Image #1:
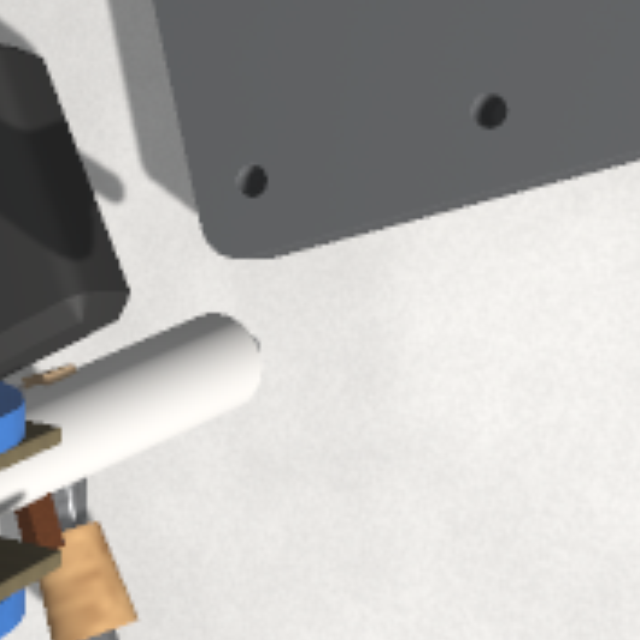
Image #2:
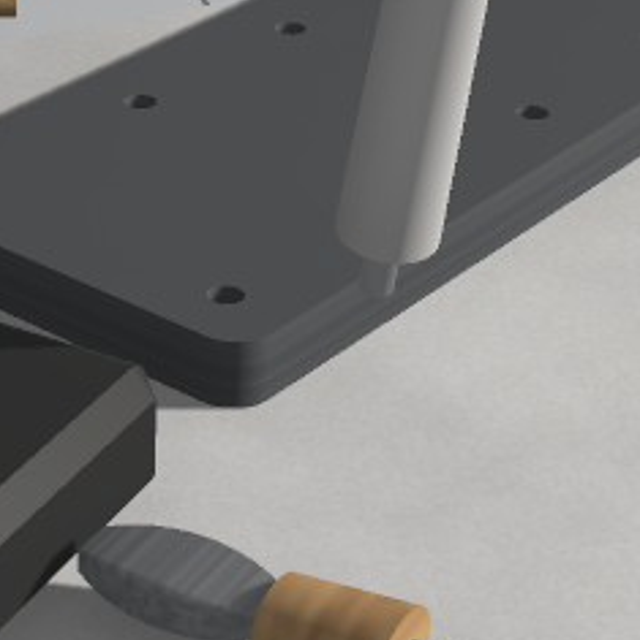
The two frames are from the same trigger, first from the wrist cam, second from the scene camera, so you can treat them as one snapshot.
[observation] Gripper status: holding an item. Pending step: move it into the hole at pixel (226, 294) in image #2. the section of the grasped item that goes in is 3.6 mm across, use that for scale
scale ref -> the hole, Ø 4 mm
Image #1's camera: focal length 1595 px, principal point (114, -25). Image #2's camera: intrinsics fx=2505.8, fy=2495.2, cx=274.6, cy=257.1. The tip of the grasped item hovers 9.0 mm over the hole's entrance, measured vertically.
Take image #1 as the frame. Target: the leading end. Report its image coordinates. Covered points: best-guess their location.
(247, 348)

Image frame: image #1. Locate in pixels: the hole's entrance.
(252, 180)

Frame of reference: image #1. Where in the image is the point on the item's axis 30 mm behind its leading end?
(111, 408)

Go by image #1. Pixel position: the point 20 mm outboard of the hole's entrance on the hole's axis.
(173, 171)

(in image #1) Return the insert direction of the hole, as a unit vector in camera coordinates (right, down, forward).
[0.52, 0.16, 0.84]

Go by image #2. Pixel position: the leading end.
(375, 288)

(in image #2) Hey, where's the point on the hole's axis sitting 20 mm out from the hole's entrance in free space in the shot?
(232, 132)

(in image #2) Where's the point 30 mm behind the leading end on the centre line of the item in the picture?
(426, 44)

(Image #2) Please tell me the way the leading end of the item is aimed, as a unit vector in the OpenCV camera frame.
[-0.14, 0.80, 0.59]

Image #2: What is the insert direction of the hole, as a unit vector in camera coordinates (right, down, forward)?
[-0.04, 0.87, 0.48]

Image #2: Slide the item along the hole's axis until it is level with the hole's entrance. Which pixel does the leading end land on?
(370, 362)

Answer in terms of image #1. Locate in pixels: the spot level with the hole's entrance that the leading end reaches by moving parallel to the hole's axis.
(281, 345)

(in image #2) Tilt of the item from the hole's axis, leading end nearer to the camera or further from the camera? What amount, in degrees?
Further, 7.4°

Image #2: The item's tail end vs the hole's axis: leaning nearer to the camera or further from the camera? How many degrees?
Nearer, 7.4°

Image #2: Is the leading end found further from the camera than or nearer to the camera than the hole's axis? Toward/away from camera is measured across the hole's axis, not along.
Nearer

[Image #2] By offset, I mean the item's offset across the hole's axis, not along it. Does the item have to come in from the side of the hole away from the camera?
No

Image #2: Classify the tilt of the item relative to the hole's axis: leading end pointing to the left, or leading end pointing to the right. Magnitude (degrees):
Left, 5.9°

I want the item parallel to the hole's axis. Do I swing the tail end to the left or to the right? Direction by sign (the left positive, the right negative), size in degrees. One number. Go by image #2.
5.9
